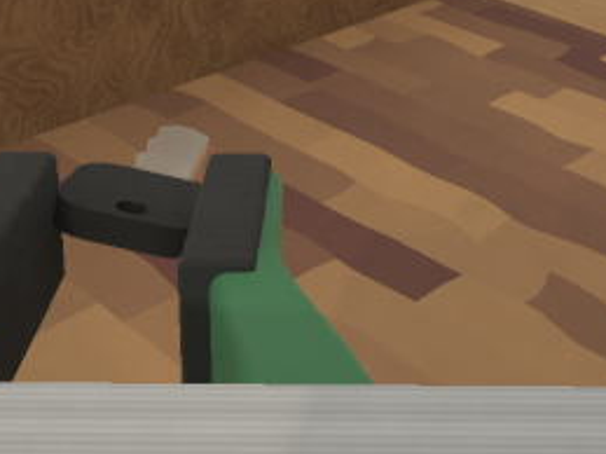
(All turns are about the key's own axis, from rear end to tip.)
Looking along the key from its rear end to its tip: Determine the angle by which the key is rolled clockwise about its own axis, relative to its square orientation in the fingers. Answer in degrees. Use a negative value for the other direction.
12.4
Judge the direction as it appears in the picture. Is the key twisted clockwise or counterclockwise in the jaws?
Clockwise
